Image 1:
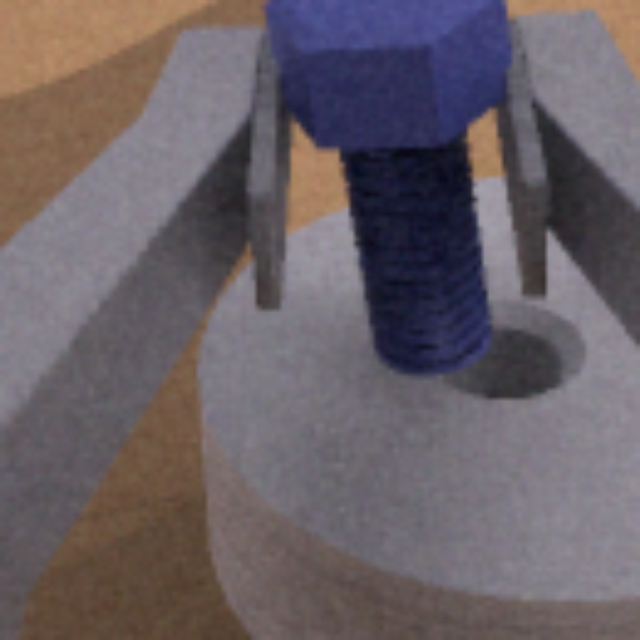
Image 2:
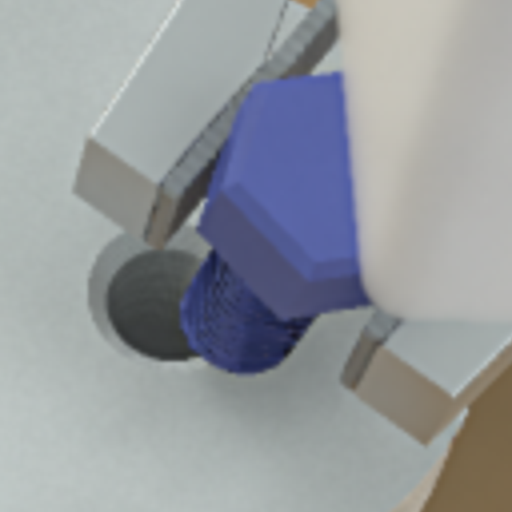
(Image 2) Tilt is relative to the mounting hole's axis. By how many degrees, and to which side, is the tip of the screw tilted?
7° to the left
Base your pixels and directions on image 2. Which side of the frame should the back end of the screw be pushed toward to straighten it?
Left
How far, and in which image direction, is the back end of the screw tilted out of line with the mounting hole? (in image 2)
7° to the right
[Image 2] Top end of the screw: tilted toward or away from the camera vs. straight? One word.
toward
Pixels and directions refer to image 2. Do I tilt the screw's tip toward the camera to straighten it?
Yes.
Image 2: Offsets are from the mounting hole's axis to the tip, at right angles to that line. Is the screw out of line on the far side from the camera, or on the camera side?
On the camera side, 2 mm.
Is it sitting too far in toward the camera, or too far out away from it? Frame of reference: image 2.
Too far in toward the camera
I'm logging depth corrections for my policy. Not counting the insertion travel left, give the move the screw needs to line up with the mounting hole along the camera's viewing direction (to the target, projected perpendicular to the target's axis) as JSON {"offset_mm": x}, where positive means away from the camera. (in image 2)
{"offset_mm": 2}
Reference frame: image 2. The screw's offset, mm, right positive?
7 mm
